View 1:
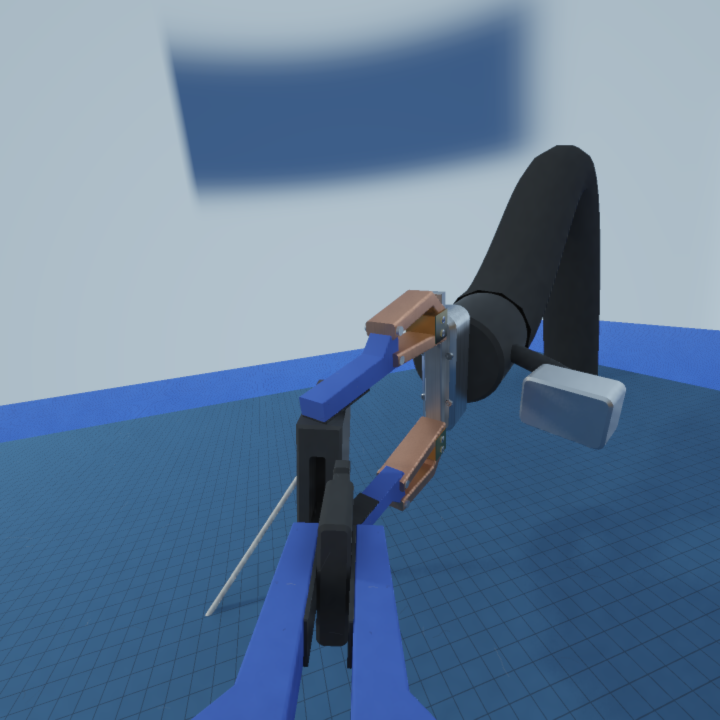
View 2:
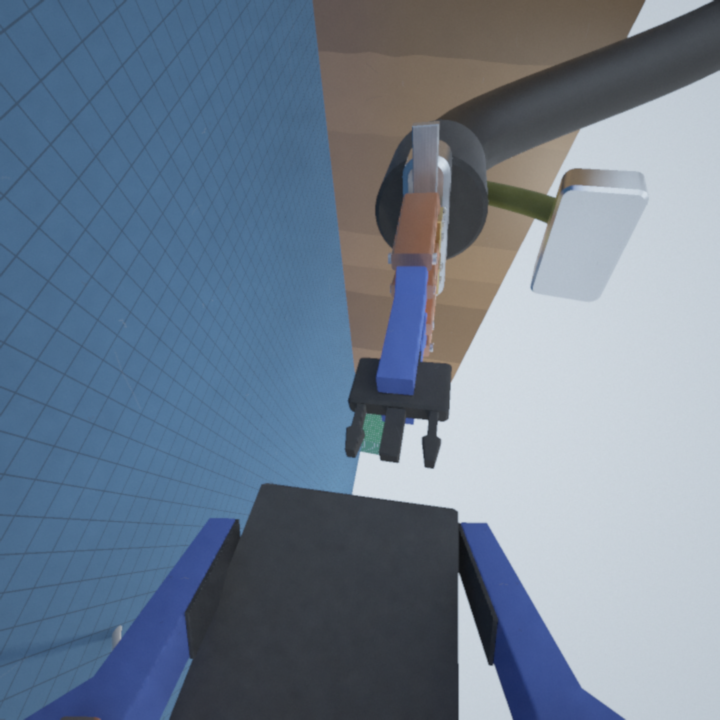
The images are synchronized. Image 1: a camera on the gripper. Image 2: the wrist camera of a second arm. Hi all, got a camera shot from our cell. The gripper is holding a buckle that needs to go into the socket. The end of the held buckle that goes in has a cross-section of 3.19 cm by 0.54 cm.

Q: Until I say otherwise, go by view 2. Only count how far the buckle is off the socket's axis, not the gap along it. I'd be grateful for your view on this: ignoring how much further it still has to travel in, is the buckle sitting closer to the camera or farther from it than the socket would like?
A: closer

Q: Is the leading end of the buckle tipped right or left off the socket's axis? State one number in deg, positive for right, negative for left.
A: -1

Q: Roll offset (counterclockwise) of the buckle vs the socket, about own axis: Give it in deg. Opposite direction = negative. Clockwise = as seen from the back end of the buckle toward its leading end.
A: 0

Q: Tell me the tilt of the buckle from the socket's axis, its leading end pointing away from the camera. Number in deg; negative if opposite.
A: 2

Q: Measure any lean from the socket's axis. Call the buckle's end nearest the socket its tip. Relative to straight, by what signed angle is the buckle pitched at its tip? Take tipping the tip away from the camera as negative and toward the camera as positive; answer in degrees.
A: -2°

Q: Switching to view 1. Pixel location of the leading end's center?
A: (342, 496)

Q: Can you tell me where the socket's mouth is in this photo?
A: (317, 494)

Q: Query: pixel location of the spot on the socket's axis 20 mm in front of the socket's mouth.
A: (308, 528)

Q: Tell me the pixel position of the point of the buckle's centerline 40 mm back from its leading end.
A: (333, 589)

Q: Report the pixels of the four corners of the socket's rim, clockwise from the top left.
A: (309, 456), (325, 457), (324, 530), (309, 529)

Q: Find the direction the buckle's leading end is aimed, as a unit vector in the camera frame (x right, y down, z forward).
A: [0.01, -0.20, 0.98]

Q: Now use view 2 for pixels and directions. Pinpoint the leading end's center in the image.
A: (388, 458)

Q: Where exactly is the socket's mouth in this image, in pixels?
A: (362, 506)

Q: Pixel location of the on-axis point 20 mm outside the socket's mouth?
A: (372, 451)

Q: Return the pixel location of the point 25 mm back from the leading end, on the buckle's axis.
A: (399, 396)

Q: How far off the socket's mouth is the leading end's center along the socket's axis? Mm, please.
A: 11.9 mm

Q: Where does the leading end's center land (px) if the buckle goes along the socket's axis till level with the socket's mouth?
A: (383, 495)

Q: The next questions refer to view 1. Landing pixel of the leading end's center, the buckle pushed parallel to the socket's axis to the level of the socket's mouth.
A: (344, 478)

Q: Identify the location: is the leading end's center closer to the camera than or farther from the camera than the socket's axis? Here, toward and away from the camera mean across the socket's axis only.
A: Closer

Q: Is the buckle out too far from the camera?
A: No
